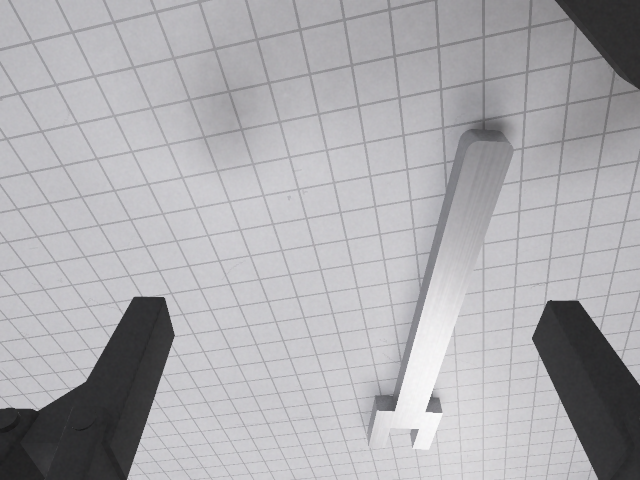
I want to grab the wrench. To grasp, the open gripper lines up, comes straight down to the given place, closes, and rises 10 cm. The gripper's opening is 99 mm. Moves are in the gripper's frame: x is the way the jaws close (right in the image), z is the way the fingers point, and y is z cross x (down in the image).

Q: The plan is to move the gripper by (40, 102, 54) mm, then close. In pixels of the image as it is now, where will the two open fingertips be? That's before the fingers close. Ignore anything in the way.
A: (319, 381) and (519, 382)

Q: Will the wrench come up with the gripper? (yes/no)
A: yes

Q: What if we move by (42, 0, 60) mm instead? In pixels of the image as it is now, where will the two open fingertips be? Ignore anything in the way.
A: (326, 199) and (593, 202)

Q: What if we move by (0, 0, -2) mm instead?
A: (168, 322) and (541, 325)
